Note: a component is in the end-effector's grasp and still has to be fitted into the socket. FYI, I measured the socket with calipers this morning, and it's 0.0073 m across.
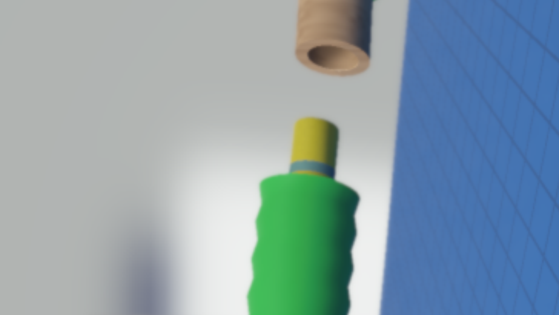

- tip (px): [317, 127]
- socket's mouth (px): [333, 58]
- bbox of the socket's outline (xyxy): [307, 45, 357, 70]
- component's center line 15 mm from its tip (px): [308, 219]
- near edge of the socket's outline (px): [333, 46]
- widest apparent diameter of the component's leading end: 46 px
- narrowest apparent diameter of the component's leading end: 19 px
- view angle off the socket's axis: 62 deg
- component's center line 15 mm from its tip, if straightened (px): [311, 221]
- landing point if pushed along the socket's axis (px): [320, 67]
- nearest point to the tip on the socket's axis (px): [329, 119]
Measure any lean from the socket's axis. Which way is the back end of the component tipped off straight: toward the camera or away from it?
The back end is tipped toward the camera.
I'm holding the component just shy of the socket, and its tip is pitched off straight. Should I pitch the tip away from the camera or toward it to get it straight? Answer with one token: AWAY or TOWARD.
TOWARD
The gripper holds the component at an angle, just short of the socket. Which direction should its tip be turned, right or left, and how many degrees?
Left, 2 degrees
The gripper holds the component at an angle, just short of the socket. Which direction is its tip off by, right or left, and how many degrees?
Right, 2 degrees
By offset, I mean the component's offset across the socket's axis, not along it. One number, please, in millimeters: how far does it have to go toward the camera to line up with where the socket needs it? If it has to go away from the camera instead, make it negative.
+3.2 mm
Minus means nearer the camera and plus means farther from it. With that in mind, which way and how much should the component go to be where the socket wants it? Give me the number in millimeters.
-3.2 mm
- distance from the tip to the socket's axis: 3.7 mm
